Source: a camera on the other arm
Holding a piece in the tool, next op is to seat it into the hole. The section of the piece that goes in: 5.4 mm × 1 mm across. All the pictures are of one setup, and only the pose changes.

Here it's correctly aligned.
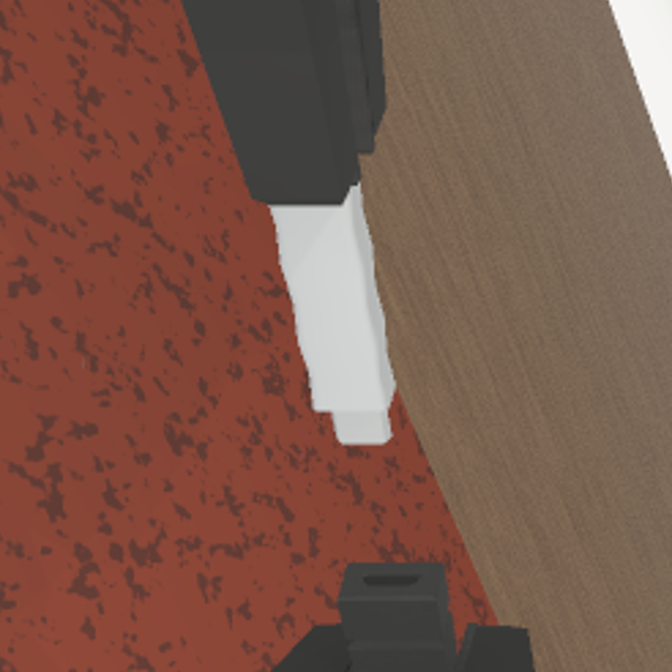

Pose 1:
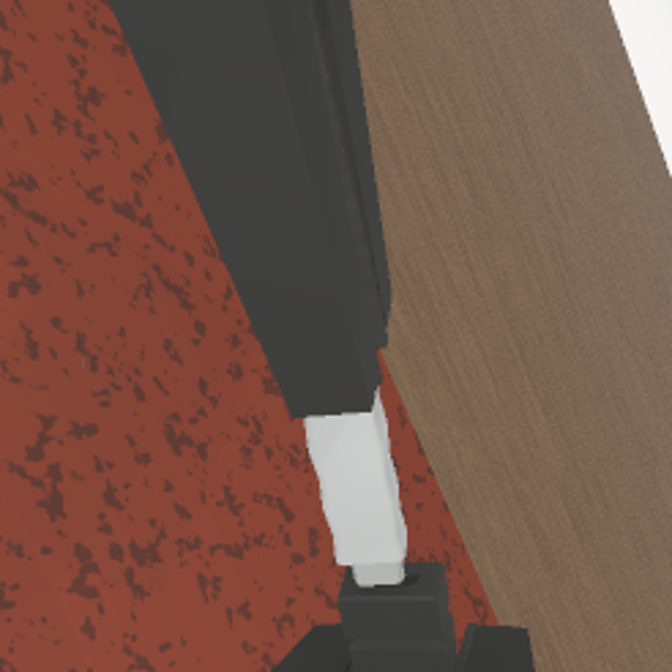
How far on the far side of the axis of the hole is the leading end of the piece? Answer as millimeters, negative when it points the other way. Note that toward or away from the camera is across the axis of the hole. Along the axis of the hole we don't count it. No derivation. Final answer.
-0.3
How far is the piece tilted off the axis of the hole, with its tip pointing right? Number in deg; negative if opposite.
0

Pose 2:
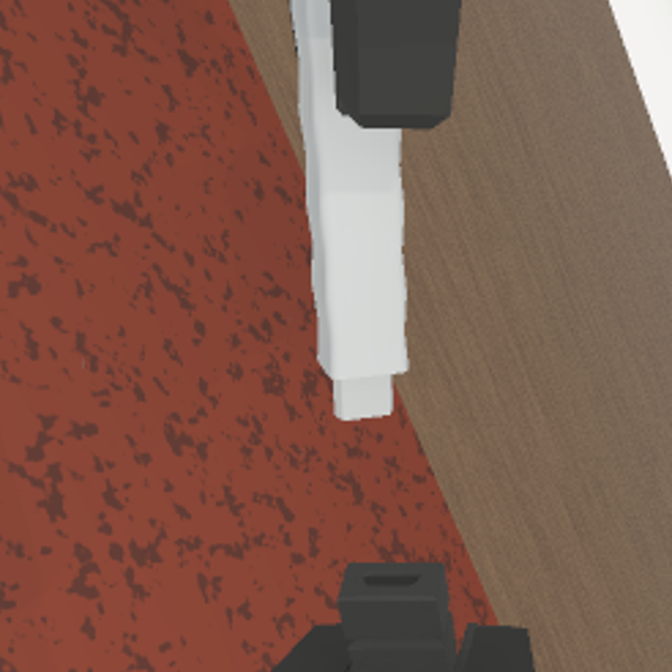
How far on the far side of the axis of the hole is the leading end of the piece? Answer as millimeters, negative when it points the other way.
-4.5
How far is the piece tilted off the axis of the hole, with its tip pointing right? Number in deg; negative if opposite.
-7

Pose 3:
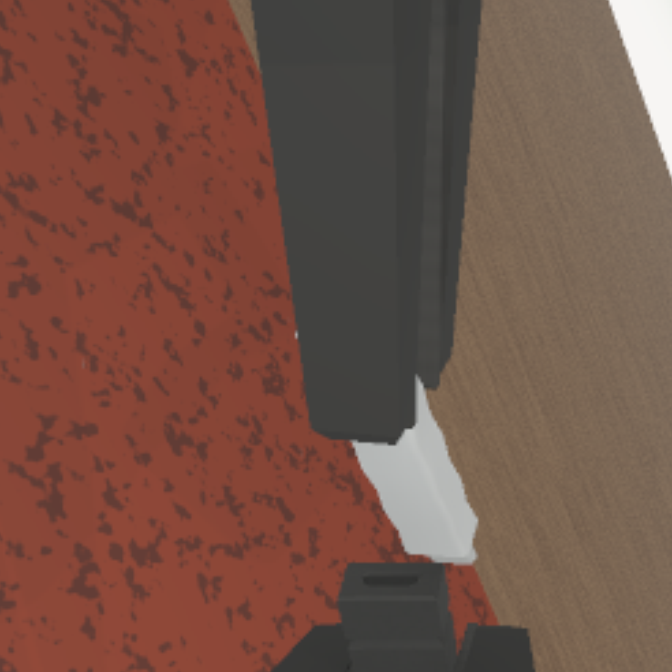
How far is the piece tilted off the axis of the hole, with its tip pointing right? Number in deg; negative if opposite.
10

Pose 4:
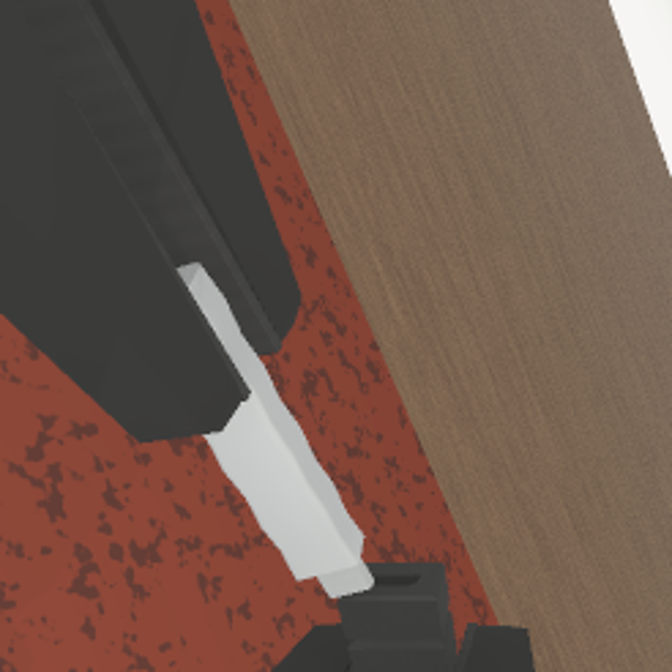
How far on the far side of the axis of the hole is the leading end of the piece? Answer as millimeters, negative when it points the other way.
-1.6
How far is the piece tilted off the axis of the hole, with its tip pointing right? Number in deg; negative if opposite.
15

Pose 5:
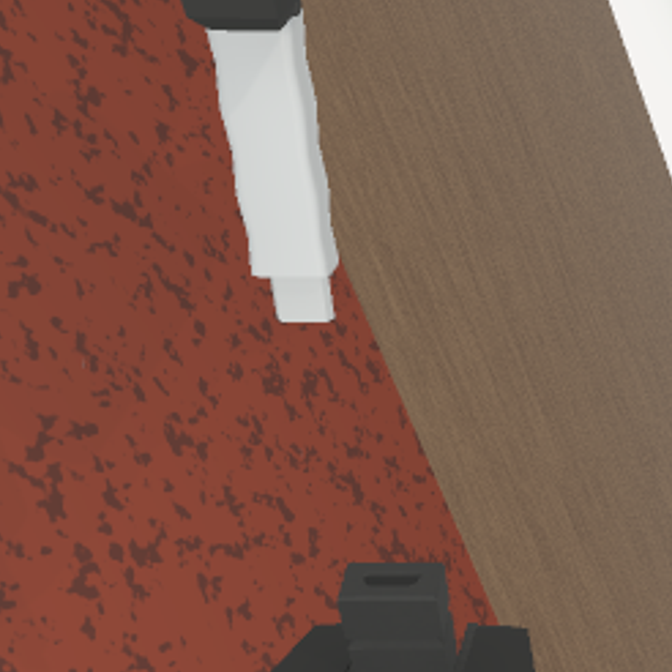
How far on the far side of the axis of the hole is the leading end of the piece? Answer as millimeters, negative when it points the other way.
6.0
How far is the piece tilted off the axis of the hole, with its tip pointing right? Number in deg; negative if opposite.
-3
